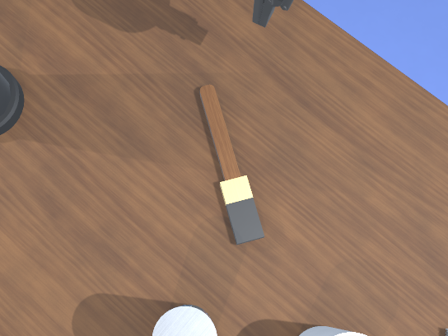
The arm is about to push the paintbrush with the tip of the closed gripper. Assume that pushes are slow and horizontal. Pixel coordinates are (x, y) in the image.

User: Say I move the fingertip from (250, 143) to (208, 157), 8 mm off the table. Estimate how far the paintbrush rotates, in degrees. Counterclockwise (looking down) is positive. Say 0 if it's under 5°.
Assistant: 26
